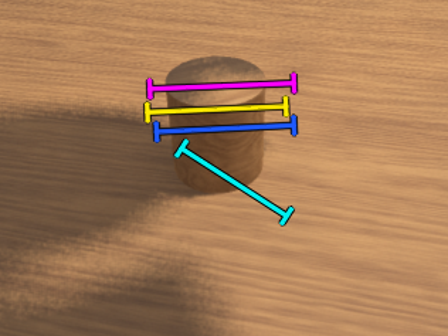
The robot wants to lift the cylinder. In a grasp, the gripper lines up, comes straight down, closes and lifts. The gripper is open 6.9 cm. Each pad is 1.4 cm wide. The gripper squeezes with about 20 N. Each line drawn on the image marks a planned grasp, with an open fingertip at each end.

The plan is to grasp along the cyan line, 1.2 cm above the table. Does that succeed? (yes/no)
no
